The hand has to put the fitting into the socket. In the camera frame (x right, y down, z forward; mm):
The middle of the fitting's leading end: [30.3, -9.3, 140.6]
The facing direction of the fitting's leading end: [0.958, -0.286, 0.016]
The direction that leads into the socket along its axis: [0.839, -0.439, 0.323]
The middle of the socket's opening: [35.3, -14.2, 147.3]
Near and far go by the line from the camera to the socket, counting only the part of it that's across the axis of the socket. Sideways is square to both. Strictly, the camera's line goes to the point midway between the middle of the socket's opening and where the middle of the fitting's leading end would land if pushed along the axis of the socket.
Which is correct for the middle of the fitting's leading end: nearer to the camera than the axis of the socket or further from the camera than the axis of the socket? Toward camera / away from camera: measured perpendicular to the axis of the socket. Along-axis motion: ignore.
Nearer
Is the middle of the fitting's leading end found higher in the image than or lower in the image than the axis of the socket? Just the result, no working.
Lower
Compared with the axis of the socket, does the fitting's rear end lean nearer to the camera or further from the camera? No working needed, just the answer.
Further
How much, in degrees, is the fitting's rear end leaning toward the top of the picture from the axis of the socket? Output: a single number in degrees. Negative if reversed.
12
